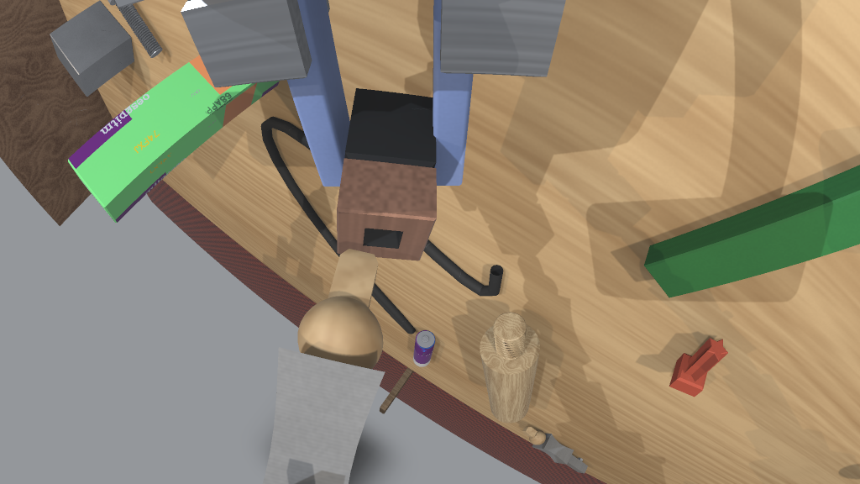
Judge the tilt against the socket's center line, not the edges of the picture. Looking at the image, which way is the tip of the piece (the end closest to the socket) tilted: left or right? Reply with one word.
right
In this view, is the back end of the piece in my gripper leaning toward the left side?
Yes
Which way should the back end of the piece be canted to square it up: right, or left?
It should be canted right.
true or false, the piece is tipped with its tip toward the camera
false
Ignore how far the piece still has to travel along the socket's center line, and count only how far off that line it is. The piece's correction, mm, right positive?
3.7 mm
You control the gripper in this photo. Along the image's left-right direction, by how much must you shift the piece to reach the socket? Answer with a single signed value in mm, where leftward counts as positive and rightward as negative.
-3.7 mm
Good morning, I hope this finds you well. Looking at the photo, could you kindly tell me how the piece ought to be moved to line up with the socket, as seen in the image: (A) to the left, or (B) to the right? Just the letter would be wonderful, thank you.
B
